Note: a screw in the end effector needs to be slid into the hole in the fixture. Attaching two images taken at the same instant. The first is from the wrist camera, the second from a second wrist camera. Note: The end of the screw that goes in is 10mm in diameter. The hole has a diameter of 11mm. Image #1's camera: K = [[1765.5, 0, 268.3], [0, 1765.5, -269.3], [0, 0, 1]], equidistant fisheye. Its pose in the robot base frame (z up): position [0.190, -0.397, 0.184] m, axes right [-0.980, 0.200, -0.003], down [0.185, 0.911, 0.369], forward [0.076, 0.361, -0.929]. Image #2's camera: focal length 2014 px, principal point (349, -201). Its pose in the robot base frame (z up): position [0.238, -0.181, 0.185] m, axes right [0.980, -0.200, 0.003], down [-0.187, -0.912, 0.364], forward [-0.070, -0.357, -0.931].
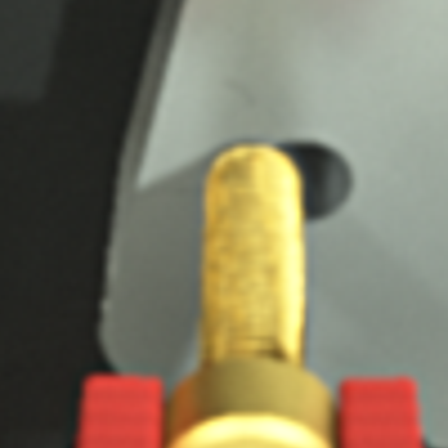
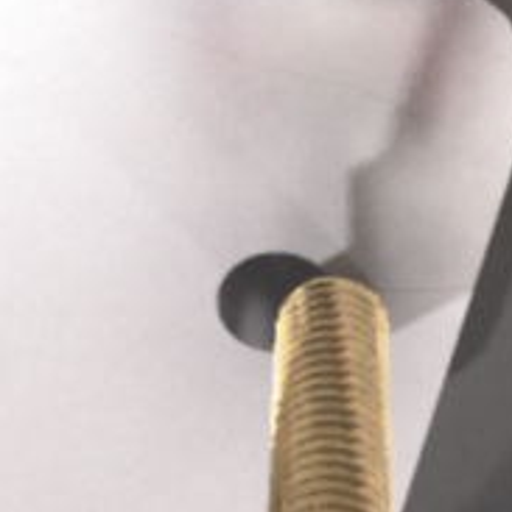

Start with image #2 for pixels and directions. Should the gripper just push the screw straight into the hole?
Not yet. Shift the screw 5.1 mm to the left and 0.7 mm nearer to the camera. Then slide it straight in.
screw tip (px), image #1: (253, 182)
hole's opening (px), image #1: (301, 182)
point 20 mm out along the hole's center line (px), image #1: (303, 302)
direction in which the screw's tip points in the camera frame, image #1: [0.00, -0.37, 0.93]
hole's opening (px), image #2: (276, 302)
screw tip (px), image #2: (332, 320)
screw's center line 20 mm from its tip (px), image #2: (330, 469)
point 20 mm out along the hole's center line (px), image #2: (269, 448)
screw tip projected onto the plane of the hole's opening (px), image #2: (332, 311)
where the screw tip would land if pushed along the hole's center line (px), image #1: (253, 175)

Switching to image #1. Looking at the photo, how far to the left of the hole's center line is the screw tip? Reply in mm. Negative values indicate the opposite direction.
5.0
